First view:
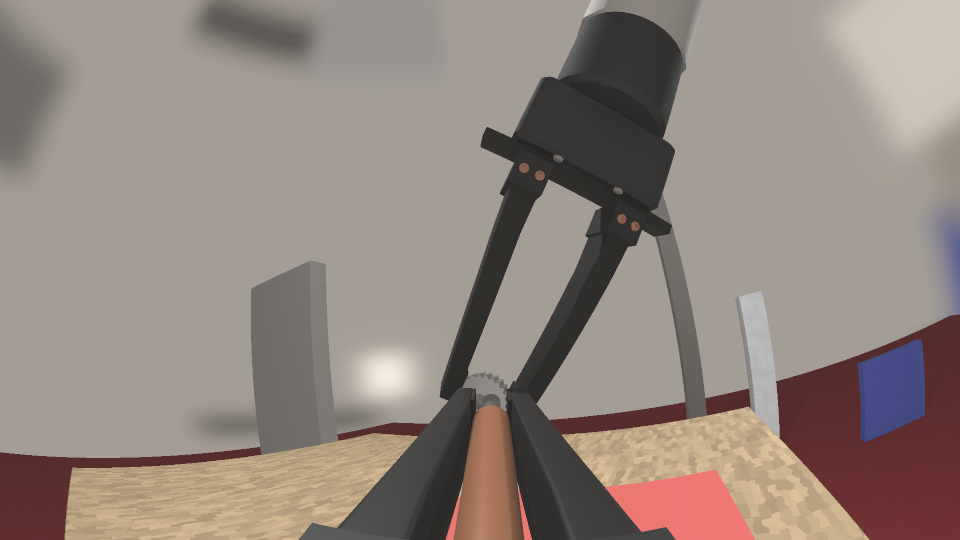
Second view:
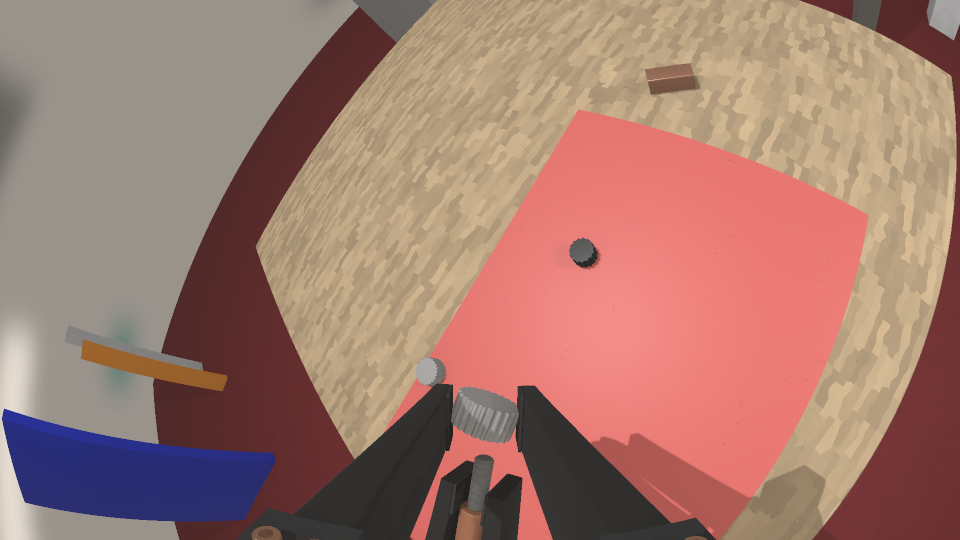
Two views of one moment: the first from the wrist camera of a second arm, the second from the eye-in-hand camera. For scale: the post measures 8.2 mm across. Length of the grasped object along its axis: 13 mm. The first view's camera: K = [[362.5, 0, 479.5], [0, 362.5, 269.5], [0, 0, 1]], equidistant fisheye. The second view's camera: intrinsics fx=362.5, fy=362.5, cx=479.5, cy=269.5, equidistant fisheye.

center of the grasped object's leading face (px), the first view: (479, 402)
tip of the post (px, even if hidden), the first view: (491, 401)
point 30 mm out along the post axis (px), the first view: (491, 385)
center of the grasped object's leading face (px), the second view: (479, 427)
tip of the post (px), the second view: (484, 457)
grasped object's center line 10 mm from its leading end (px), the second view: (488, 406)
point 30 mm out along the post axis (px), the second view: (495, 390)
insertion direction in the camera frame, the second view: [-0.14, 0.99, -0.05]
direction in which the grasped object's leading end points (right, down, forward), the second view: [-0.34, 0.94, -0.06]
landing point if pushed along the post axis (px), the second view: (476, 450)
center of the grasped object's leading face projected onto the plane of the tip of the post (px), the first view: (478, 409)

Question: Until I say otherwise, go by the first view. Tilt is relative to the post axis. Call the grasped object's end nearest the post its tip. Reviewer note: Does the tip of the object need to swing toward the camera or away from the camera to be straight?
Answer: The tip needs to swing 5° away from the camera.

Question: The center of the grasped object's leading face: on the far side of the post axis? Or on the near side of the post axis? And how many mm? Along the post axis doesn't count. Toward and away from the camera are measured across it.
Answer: far side, 4.2 mm

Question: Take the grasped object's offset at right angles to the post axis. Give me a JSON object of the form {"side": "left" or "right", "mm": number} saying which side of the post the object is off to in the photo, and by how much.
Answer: {"side": "left", "mm": 5.6}

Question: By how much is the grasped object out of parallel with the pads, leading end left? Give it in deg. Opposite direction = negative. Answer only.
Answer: 19

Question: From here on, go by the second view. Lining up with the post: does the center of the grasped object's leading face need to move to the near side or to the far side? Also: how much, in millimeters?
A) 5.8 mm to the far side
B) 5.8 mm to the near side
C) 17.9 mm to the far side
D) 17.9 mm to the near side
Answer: B

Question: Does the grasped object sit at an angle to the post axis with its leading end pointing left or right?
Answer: left

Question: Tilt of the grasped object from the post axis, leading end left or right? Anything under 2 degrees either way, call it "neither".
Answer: left
